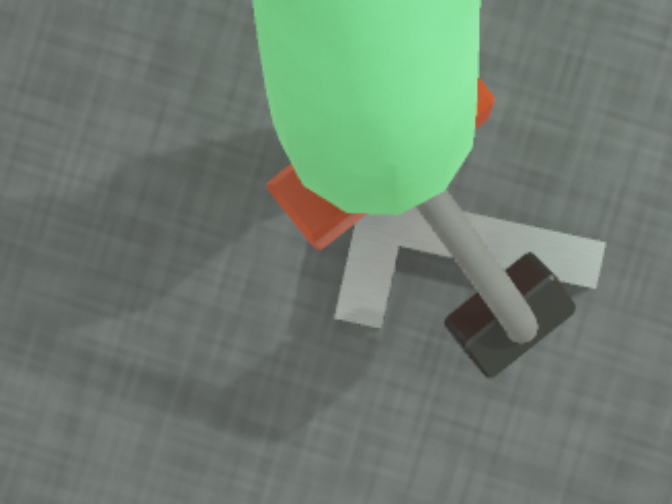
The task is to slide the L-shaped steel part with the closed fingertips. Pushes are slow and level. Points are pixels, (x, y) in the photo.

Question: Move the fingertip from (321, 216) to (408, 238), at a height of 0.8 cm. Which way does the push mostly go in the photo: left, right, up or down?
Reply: right

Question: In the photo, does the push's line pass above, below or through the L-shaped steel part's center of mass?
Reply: Through it

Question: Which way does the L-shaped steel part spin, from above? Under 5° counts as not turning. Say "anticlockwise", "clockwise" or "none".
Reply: none
